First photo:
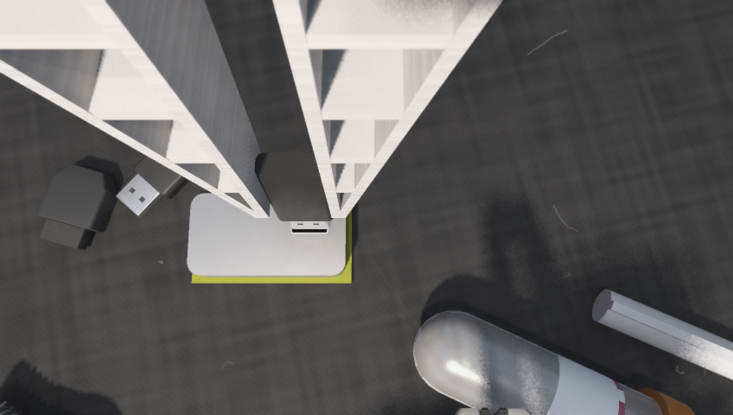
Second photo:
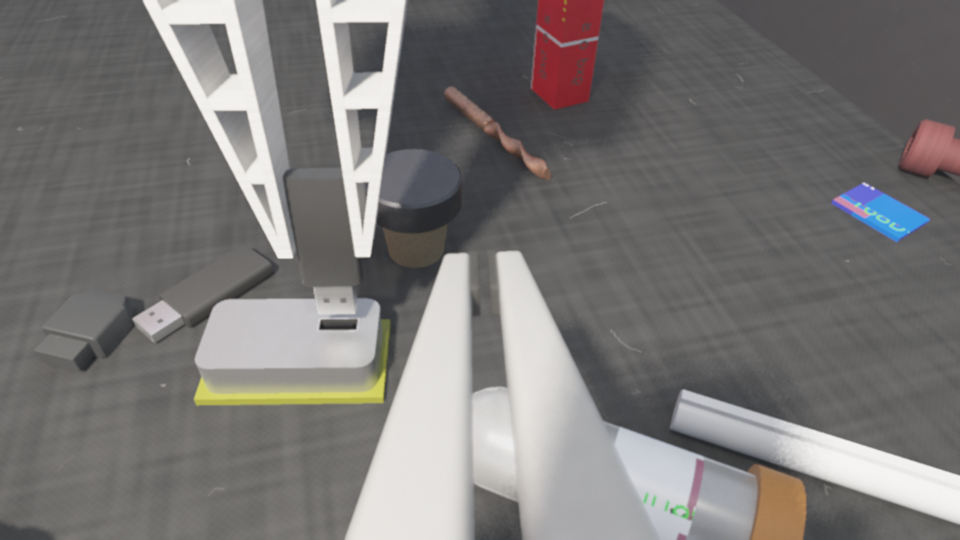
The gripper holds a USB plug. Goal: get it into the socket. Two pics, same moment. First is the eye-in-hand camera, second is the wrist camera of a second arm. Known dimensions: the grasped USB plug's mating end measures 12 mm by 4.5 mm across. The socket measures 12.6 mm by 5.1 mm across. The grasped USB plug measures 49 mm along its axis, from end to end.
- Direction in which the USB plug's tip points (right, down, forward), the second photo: [0.00, 0.82, 0.57]
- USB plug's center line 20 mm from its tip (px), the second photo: (329, 259)
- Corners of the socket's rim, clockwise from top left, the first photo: (292, 218), (327, 218), (326, 232), (291, 232)
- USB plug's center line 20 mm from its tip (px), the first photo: (303, 203)
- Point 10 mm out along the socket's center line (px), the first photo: (306, 221)
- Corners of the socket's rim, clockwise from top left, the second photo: (320, 319), (358, 318), (356, 330), (318, 330)
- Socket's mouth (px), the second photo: (338, 324)
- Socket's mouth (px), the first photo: (309, 225)
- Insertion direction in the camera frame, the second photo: [-0.02, 0.72, 0.69]
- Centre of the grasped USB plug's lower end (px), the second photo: (338, 310)
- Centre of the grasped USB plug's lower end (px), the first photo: (310, 222)
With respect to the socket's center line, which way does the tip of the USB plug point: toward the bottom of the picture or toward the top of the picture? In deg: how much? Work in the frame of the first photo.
9° down
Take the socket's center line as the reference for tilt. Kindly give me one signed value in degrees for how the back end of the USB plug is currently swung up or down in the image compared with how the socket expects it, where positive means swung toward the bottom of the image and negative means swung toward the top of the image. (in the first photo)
-9°
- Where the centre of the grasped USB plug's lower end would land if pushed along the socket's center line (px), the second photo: (340, 324)
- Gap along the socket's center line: 6.9 mm
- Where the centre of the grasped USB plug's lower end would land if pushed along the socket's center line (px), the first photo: (311, 225)
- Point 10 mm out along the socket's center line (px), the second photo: (334, 303)
